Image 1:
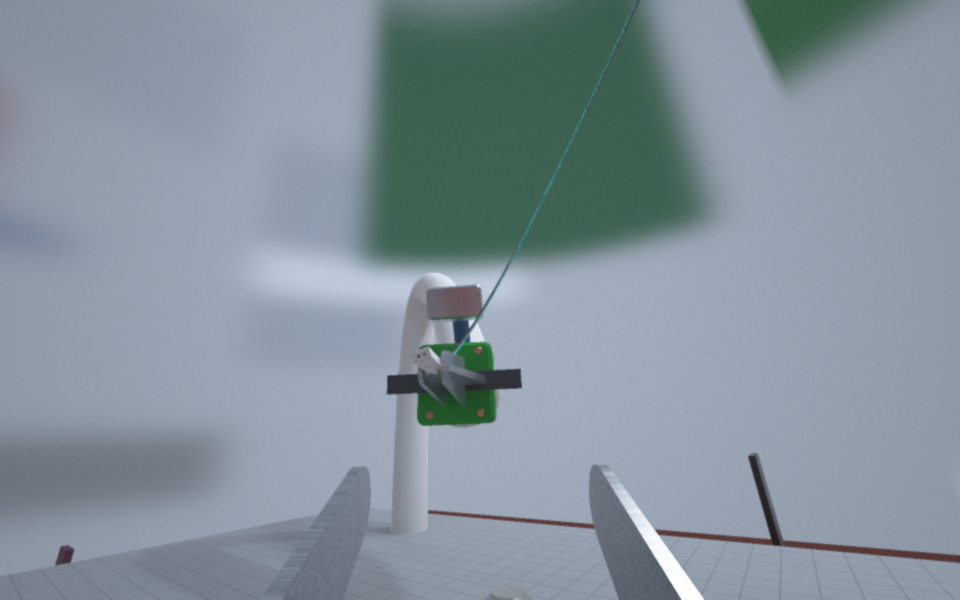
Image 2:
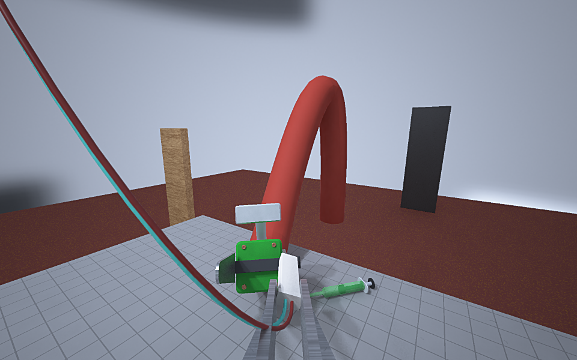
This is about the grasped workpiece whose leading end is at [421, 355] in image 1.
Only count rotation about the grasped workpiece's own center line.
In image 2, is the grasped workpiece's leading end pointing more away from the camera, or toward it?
Away
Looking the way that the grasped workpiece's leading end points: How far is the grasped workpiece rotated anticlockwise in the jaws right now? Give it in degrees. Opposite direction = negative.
-18
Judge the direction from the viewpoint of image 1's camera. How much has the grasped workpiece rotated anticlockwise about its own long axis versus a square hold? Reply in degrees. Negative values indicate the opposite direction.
18
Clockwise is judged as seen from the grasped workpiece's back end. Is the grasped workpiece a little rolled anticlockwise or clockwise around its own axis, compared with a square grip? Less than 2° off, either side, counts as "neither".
Clockwise
